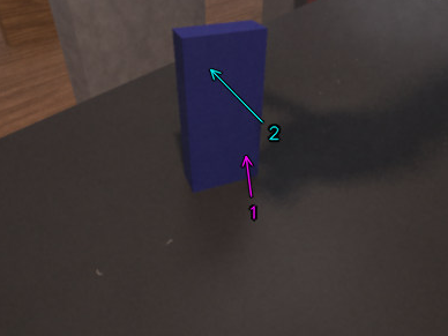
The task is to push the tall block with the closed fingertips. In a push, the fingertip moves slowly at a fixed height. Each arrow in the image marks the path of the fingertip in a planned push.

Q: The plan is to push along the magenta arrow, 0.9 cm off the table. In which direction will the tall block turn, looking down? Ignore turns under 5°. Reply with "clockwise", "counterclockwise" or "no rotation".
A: counterclockwise

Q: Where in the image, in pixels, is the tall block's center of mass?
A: (220, 111)

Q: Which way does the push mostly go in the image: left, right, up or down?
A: up
